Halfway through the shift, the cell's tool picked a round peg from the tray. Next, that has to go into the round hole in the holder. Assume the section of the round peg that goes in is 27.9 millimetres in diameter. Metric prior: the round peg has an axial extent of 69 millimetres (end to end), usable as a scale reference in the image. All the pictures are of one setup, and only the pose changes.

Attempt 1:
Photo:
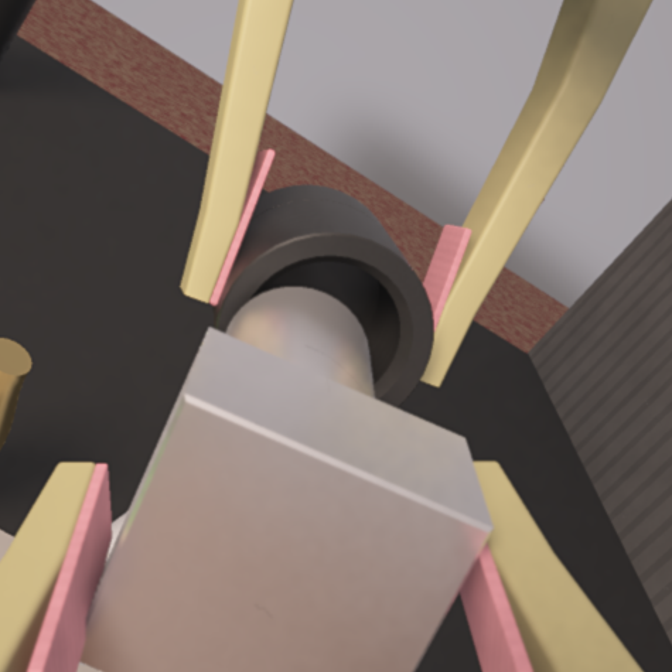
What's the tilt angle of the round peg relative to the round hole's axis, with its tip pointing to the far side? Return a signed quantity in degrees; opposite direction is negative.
6
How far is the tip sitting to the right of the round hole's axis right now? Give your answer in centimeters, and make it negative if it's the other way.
-0.64
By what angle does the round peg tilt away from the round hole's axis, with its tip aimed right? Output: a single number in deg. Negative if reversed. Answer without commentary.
8

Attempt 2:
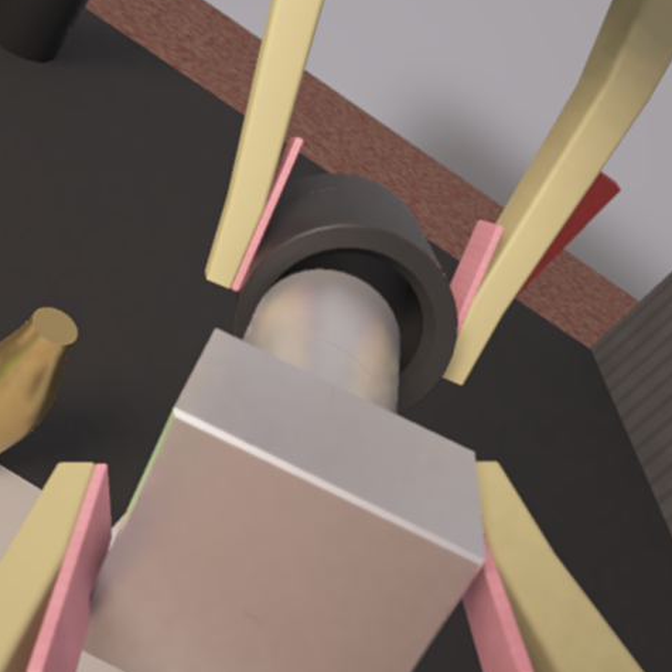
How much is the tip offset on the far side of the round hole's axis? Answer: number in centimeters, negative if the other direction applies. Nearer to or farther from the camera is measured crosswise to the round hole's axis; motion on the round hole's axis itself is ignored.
-0.14
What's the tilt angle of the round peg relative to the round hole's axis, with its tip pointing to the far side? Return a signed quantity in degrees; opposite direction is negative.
2
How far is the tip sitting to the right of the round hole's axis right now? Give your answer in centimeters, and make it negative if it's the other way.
-0.39
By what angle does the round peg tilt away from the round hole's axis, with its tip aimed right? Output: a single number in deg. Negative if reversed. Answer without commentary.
9

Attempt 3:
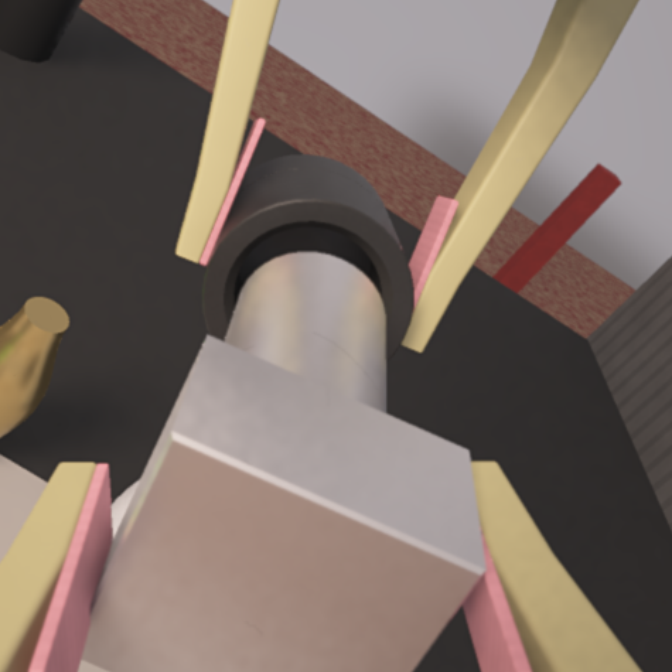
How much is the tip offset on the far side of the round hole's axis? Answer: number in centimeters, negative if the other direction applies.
-0.27
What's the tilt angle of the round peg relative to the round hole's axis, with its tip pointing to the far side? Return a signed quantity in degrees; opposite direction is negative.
-4
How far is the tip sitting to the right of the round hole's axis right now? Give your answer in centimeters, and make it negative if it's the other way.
0.03
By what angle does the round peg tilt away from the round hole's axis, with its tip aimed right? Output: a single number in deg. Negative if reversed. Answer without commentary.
7

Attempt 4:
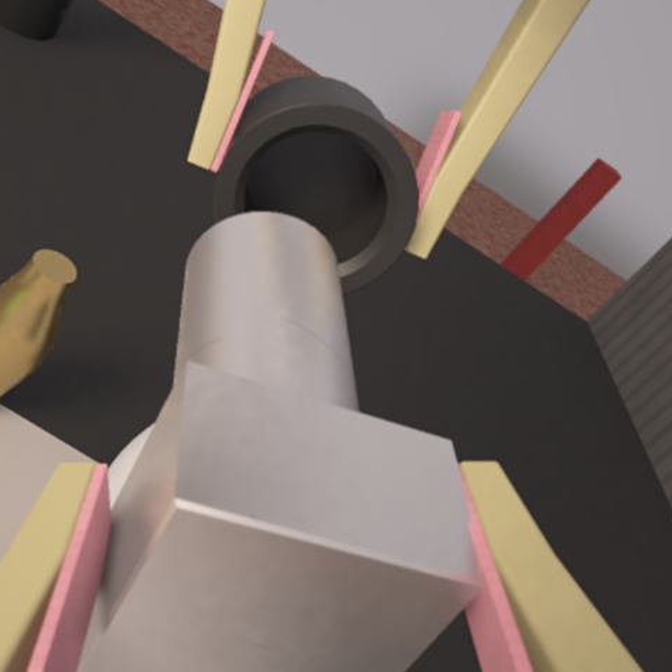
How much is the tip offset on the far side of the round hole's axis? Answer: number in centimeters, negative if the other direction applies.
0.40
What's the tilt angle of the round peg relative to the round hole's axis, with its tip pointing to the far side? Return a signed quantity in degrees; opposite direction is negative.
-15
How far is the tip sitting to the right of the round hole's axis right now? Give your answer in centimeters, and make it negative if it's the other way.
-1.14
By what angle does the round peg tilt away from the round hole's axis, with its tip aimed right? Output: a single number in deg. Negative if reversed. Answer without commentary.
0

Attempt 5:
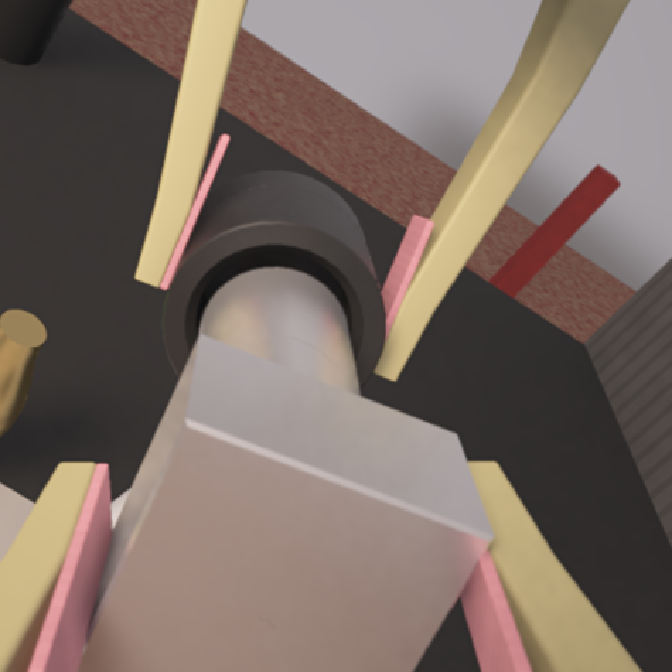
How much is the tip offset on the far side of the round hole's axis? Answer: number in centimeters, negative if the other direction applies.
0.00
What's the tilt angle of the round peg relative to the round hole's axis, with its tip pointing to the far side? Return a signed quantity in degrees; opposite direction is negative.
0
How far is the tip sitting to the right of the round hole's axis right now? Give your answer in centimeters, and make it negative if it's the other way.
0.00
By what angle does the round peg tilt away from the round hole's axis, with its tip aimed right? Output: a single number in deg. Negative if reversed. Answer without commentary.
0
